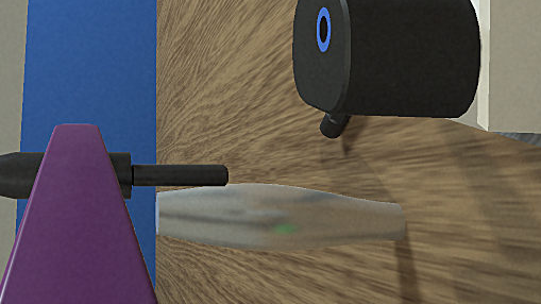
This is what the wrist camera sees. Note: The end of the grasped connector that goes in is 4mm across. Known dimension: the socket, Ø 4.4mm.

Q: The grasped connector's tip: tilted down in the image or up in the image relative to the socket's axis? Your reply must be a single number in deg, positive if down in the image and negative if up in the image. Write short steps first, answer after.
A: Tip at [227, 175]
30 mm back along its center line: [65, 175]
If it were straight, that would be at [65, 169]
The difference has a component of 5.2 px down in the image
At about 5.51 px/mm, that's 5.2 / 5.51 = 0.9 mm
Its back end leans asin(0.9 / 30) = 2° that way, so its tip points up in the image
Final answer: -2
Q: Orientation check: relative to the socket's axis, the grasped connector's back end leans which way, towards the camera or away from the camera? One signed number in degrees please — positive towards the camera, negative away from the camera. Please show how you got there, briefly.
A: Tip at [227, 175]
30 mm back along its center line: [65, 175]
If it were straight, that would be at [65, 169]
The difference has a component of 0.5 px towards the camera
At about 0.58 px/mm, that's 0.5 / 0.58 = 0.9 mm
Its back end leans asin(0.9 / 30) = 2° that way, so its tip points away from the camera
Final answer: 2
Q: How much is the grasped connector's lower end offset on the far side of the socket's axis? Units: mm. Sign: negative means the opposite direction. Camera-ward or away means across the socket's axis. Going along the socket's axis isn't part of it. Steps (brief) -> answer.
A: Tip at [227, 175], socket at [323, 29]
Gap along the axis ≈ 11.6 mm
Pushed straight in, it lands at [290, 177]
Its miss has a component of 35.4 px away from the camera
Scale that way ≈ 1.68 px/mm
Offset = 35.4 / 1.68 = 21.1 mm
Final answer: 21.1
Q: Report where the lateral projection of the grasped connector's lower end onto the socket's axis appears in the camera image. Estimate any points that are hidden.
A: [250, 27]
